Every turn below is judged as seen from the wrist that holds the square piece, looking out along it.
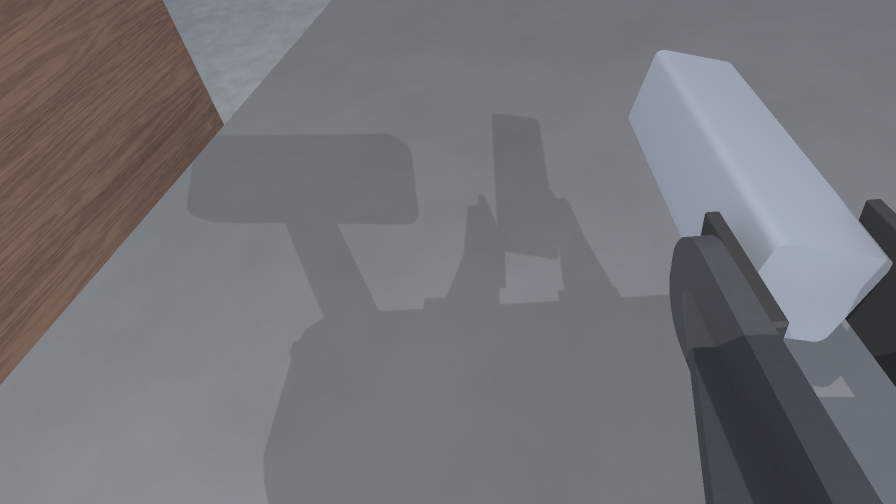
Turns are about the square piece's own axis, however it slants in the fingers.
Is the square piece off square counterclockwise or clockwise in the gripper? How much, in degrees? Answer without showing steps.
16 deg clockwise
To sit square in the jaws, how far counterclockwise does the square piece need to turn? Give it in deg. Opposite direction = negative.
16
